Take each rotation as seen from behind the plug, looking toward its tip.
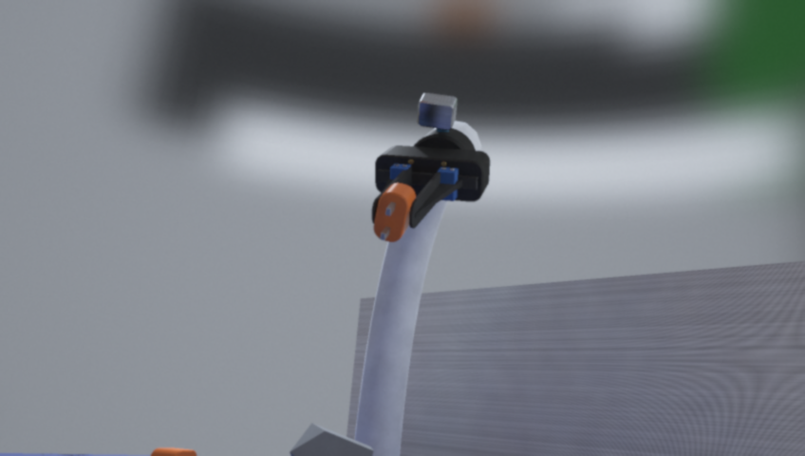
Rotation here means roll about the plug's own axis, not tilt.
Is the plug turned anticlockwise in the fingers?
yes
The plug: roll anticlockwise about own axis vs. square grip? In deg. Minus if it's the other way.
12
